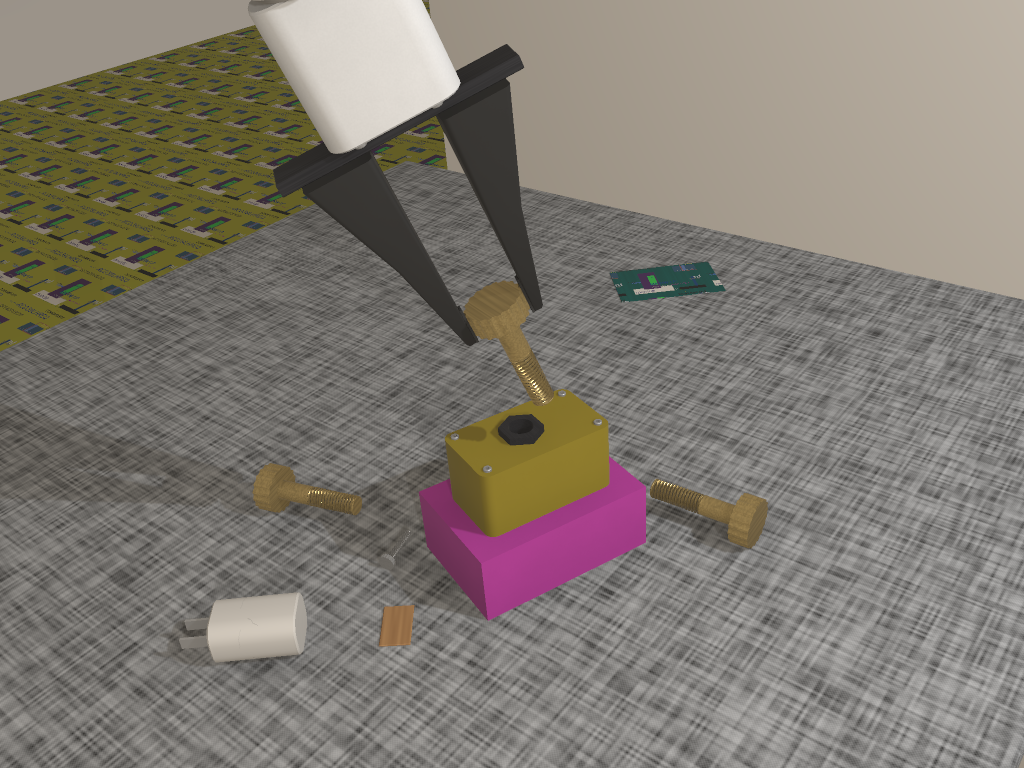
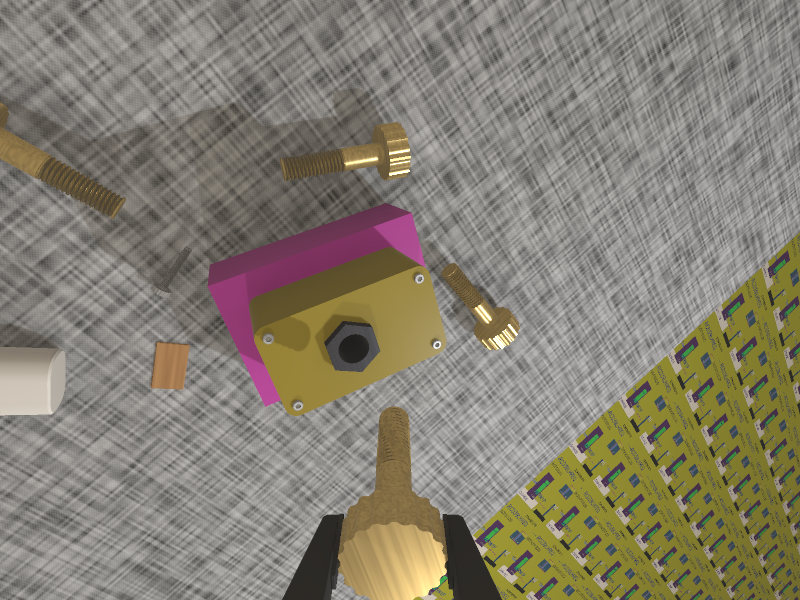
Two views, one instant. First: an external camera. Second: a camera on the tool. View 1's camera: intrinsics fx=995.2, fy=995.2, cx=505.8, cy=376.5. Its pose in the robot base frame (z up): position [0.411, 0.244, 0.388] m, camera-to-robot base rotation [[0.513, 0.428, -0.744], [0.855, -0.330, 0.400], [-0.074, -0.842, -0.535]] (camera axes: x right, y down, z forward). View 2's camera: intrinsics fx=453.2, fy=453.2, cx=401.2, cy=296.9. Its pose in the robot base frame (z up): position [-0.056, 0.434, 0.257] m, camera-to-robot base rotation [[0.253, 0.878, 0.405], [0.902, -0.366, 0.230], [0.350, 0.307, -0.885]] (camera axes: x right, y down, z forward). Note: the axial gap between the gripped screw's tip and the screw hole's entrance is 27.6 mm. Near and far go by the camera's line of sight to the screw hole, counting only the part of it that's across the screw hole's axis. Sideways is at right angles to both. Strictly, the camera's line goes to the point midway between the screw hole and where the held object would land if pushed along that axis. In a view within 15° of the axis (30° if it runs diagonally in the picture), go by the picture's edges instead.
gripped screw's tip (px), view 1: (543, 398)
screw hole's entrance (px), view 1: (520, 426)
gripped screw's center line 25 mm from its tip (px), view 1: (524, 361)
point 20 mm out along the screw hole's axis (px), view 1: (518, 394)
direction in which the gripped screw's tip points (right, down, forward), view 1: [0.39, 0.72, 0.58]
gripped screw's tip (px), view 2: (394, 418)
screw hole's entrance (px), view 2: (353, 348)
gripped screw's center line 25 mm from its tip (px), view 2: (393, 462)
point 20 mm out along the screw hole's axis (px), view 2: (367, 369)
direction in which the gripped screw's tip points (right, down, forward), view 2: [-0.01, -0.34, 0.94]
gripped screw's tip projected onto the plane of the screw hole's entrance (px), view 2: (373, 384)
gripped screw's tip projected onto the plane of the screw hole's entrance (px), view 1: (546, 443)
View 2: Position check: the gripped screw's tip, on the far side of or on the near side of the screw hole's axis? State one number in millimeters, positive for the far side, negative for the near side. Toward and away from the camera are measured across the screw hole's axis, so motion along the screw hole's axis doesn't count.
20.8
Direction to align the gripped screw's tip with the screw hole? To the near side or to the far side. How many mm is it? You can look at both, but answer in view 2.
20.8 mm to the near side
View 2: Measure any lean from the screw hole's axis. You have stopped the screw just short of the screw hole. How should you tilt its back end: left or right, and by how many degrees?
Right, 18°
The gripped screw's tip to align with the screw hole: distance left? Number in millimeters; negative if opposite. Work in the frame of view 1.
12.7
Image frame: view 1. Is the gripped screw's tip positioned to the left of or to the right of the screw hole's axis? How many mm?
12.7 mm right
